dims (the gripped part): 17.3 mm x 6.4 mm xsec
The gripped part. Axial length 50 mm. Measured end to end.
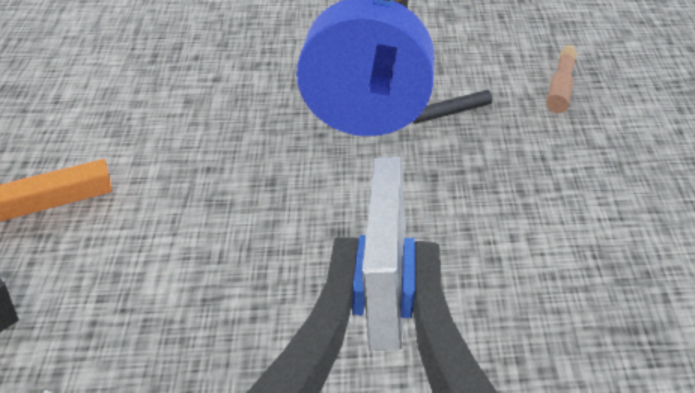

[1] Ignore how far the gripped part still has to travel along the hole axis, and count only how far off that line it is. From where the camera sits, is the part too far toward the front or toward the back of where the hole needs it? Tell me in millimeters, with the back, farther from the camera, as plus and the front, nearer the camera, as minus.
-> -4.3 mm
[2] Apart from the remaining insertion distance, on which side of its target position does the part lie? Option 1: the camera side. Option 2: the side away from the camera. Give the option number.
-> 1
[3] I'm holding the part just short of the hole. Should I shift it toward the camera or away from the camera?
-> I should shift it away from the camera.
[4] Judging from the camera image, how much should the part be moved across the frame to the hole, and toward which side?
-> 6.1 mm toward the left
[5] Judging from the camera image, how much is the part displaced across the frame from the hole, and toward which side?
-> 6.1 mm toward the right
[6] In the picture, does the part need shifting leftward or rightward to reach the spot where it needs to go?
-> It needs shifting leftward.
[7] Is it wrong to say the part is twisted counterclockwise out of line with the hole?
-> No
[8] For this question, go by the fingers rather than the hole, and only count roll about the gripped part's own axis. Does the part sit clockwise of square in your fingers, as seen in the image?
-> No
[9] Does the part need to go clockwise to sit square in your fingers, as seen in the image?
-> Yes
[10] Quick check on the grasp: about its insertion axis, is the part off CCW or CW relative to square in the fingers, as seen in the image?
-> CCW
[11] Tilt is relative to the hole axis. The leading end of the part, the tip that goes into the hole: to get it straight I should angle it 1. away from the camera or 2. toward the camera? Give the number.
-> 2
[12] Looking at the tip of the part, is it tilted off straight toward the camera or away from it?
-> Away
